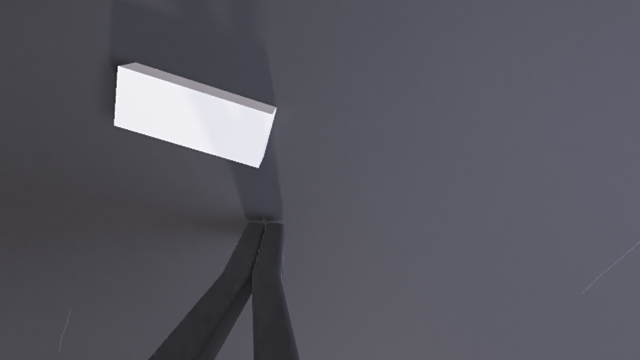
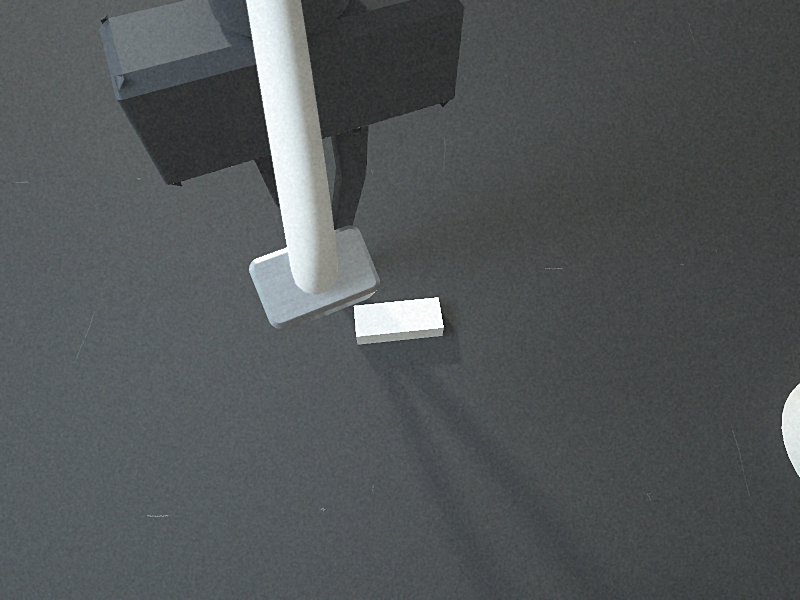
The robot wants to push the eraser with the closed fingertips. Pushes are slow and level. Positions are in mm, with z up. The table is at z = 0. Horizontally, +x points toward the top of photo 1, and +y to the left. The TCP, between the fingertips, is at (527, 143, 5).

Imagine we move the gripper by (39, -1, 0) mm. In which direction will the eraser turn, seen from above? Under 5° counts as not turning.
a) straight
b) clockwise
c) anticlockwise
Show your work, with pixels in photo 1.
The push goes from (265, 234) to (261, 144).
In photo 1, it goes mostly up.
The center of mass is at (198, 116).
The push's line passes right of the center of mass.
Pushing up, right of the center of mass, turns it counterclockwise.
Answer: c

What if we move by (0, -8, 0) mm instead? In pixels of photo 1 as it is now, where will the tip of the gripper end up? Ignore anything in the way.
(285, 233)

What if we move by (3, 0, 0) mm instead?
(265, 229)
